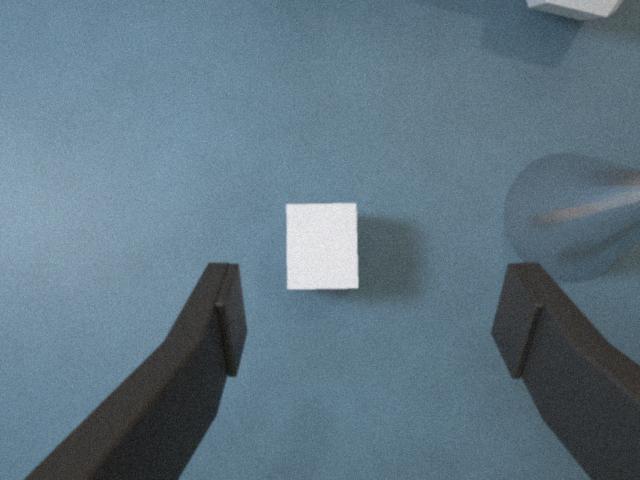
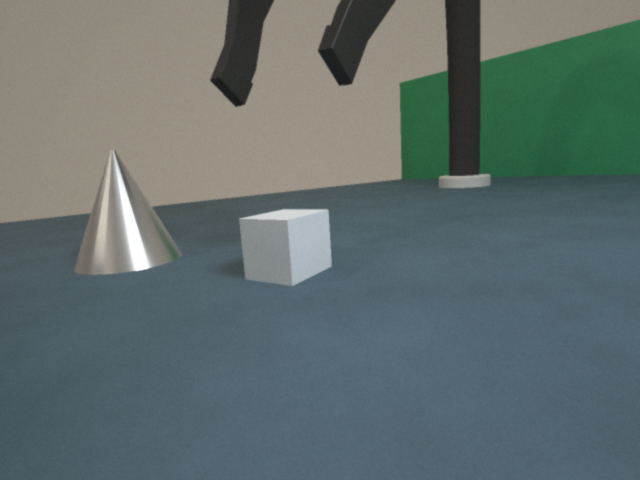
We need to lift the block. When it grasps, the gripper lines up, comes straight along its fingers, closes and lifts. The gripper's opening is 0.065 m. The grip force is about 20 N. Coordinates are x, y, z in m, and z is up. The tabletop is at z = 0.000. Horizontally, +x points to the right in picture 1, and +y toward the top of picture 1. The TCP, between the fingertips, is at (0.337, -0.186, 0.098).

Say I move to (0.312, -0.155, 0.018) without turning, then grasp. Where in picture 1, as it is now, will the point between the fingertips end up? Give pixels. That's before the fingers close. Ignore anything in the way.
(297, 219)

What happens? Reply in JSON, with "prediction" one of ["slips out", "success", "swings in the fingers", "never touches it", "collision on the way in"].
{"prediction": "success"}

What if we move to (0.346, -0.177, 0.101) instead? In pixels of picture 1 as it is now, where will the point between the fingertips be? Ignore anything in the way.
(405, 262)

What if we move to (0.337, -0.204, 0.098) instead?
(370, 369)
